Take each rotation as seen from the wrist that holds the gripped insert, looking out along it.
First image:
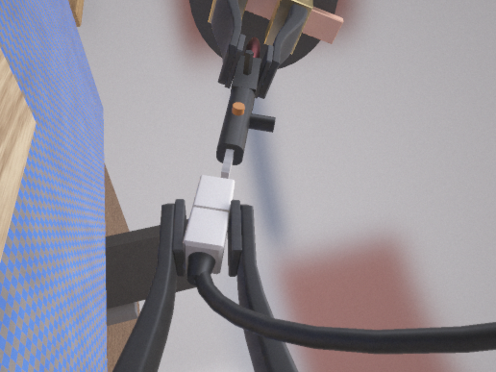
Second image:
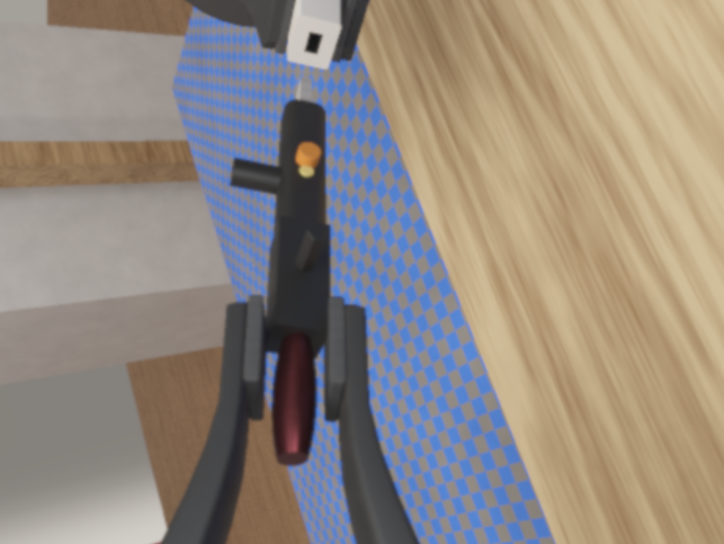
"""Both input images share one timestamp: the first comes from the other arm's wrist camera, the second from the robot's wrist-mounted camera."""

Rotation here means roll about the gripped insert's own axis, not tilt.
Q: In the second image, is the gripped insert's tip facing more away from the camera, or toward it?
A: away

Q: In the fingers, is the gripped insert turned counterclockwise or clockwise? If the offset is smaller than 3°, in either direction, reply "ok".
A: clockwise
